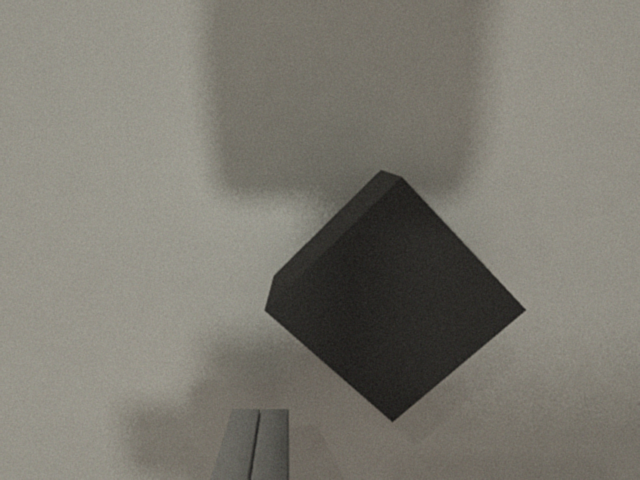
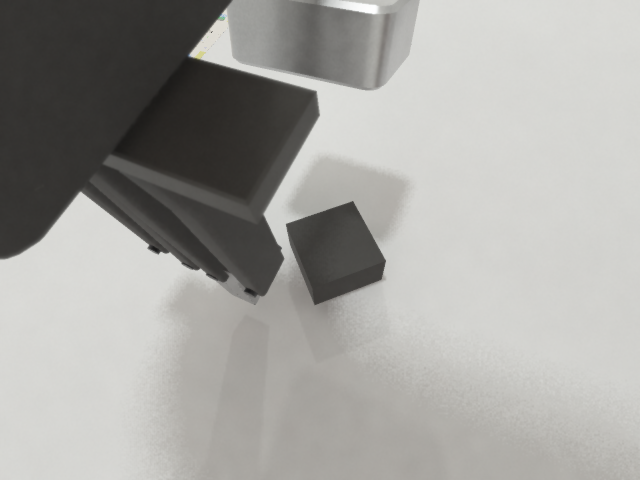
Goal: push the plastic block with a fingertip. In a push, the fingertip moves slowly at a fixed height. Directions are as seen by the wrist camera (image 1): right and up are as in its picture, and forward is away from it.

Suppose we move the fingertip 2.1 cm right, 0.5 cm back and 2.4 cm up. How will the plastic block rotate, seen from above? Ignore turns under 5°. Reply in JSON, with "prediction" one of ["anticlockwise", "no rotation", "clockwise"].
{"prediction": "no rotation"}
